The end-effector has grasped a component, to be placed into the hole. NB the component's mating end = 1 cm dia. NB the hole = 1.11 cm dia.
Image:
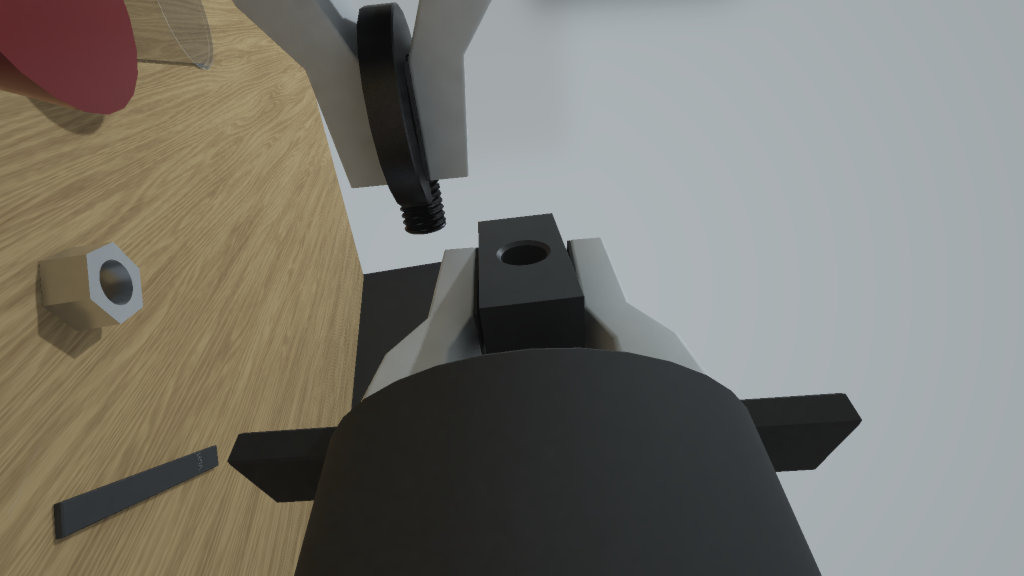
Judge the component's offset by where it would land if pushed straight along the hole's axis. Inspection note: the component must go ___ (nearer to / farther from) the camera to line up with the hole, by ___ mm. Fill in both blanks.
Nearer to, 4.1 mm
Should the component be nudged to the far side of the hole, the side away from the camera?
No
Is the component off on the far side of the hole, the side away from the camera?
Yes
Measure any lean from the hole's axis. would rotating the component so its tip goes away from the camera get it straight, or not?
yes
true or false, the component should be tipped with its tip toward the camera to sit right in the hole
false
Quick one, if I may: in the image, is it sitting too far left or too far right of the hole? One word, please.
left
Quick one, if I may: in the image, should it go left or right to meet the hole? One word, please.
right
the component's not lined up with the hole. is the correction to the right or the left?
to the right
